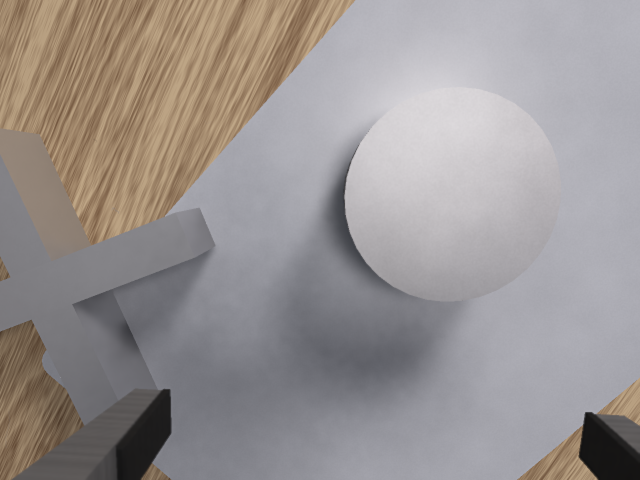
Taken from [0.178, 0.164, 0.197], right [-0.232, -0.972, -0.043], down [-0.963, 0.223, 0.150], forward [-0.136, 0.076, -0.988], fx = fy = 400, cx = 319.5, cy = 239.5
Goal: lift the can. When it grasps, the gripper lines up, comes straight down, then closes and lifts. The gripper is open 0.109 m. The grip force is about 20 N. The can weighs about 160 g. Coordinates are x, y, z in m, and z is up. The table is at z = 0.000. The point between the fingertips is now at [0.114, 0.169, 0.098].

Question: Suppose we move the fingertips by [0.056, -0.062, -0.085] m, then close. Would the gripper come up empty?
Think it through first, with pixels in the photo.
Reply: Open fingertips: [343, 164] and [590, 172]
Their height above the table: 0.013 m
Way in: clear.
The fingers overlap it by 0.022 m from their tips.
Width at the pads: 0.083 m
Once gripped, the pads press on it about 10° from head-on.
Weight: about 160 g
Center of mass: [440, 196], 0.013 m horizontally from the middle of where it's gripped
The pads can hold that.
Answer: No.

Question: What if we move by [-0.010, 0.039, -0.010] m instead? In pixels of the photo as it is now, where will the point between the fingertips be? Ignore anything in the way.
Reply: [251, 455]
